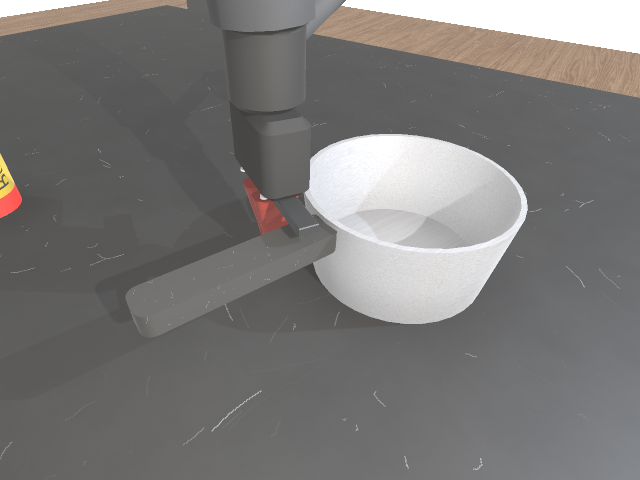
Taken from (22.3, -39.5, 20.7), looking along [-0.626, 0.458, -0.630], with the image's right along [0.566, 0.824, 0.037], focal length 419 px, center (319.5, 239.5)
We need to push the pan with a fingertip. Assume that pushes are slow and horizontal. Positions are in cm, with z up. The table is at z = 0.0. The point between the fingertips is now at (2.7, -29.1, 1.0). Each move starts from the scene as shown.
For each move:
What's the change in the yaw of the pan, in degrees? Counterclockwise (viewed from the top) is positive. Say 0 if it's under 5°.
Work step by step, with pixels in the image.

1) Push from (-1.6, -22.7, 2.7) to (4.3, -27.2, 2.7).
Center of mass: (395, 234)
Path: (316, 185) to (309, 243)
Looking along the push, its line passes 5.9 cm right of the center of mass.
Pushing on the right turns it counterclockwise.
Answer: 36

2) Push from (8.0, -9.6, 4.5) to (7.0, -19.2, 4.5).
Center of mass: (395, 234)
Path: (523, 174) to (428, 204)
Looking along the push, its line passes 0.2 cm left of the center of mass.
That leaves almost no lever to turn it.
Answer: 0

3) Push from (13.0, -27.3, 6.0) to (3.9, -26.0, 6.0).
Center of mass: (395, 234)
Path: (406, 287) to (322, 193)
Looking along the push, its line passes 4.8 cm left of the center of mass.
Pushing on the left turns it clockwise.
Answer: -32
